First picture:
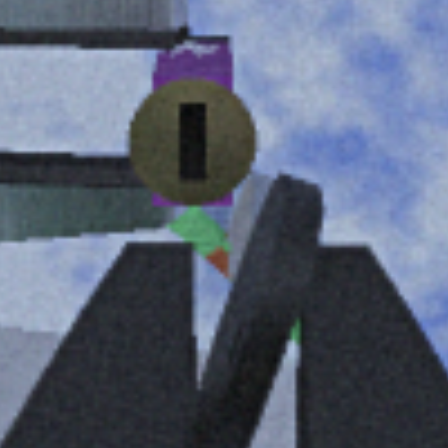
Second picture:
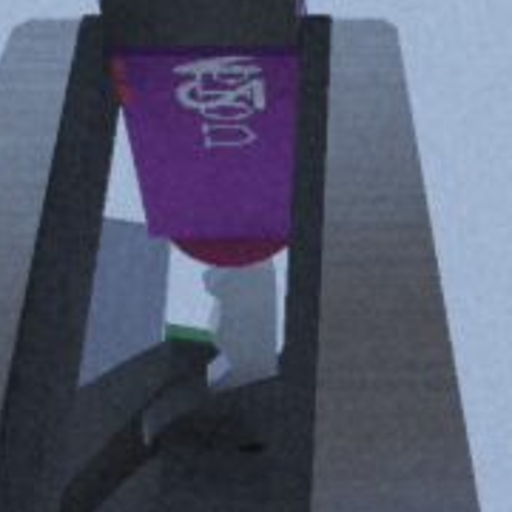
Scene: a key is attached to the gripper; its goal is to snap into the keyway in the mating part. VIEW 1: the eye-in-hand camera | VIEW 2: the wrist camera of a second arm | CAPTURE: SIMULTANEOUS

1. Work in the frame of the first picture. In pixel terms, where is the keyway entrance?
(192, 142)

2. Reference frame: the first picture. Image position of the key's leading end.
(248, 203)

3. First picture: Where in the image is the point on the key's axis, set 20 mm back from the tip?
(250, 260)

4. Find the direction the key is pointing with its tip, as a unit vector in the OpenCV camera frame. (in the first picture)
[-0.02, -0.30, 0.95]

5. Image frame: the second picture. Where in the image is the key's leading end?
(236, 259)

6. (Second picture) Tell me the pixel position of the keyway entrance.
(234, 194)

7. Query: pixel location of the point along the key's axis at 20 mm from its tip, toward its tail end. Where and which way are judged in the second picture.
(240, 345)

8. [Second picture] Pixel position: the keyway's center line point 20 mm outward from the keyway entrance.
(248, 296)

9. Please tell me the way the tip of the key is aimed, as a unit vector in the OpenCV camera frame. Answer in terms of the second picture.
[0.04, -0.65, -0.76]

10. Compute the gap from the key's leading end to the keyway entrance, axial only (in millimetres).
23.8

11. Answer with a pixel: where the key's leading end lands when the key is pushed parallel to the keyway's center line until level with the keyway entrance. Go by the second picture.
(218, 137)

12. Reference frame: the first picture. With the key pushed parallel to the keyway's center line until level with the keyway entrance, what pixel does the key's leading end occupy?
(245, 158)

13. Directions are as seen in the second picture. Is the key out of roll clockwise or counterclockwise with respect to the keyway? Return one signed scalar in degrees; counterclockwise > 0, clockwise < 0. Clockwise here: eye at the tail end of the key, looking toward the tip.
-18.6

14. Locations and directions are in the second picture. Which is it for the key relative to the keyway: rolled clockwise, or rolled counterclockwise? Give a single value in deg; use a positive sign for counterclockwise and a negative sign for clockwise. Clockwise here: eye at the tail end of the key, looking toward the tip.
-18.6

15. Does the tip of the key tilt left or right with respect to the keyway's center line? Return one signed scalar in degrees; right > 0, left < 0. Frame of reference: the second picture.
+2.4

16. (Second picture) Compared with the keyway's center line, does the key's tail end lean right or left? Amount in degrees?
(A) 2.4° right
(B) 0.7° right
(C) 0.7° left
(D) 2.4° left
D

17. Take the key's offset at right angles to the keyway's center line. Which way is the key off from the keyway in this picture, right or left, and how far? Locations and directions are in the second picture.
Left, 0.7 mm

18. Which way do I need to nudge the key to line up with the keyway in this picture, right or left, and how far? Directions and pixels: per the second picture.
Right, 0.7 mm

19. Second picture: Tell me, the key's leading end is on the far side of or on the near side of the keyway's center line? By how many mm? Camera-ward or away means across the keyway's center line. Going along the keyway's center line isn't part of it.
5.7 mm to the far side

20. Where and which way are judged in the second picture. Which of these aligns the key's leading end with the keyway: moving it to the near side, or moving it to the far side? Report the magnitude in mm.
5.7 mm to the near side

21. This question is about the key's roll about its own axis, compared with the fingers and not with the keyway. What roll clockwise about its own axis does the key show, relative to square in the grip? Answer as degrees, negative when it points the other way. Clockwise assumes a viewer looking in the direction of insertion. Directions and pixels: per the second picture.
+18.5

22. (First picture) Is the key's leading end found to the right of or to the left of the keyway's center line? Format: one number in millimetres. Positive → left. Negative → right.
-5.5

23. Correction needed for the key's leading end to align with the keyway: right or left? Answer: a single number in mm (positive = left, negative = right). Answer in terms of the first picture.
+5.5
